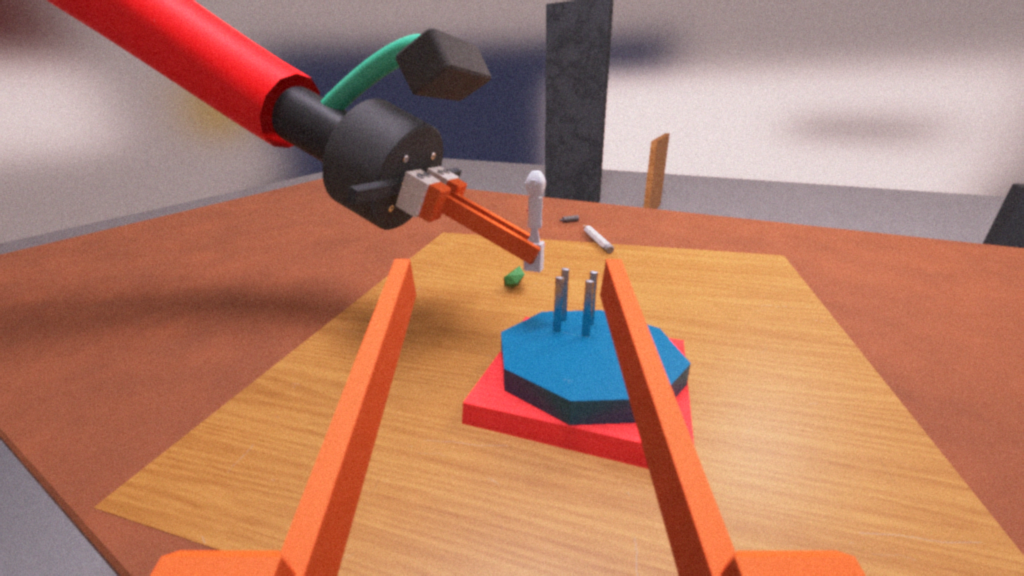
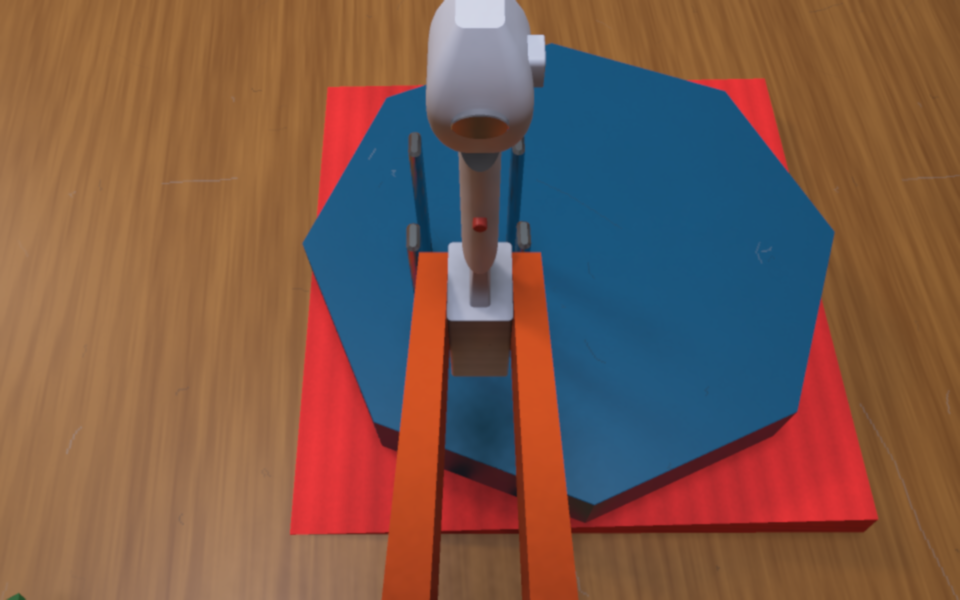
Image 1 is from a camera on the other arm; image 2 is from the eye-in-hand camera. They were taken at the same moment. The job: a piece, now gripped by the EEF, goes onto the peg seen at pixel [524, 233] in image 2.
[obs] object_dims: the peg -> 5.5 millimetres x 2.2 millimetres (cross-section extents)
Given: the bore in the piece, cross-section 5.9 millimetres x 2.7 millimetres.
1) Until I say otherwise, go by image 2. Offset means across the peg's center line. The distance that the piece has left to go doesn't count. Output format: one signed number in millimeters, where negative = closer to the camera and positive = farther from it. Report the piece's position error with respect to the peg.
-20.0

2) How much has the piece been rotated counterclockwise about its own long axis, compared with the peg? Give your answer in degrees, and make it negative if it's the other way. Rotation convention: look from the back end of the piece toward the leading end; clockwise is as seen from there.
-1.5

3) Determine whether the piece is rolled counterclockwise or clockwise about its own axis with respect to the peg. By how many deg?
Clockwise, 1.5°

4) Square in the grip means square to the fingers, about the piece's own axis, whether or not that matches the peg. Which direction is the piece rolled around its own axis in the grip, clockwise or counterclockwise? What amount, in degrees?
0.0°

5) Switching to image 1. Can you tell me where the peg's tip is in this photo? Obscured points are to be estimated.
(559, 276)

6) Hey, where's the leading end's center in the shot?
(533, 269)

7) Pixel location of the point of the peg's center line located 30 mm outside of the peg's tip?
(561, 230)

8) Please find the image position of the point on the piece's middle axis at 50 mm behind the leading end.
(535, 193)

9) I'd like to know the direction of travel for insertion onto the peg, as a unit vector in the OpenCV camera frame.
[0.00, 0.94, 0.35]

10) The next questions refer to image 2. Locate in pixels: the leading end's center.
(479, 341)

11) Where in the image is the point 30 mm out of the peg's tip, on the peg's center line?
(535, 106)

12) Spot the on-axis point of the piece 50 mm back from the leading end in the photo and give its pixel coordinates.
(479, 119)

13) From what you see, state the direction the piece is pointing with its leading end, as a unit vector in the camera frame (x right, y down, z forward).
[0.00, 0.47, 0.88]

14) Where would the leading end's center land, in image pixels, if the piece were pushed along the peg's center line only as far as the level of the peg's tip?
(479, 341)

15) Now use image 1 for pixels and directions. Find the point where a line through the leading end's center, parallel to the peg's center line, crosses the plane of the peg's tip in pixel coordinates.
(533, 269)
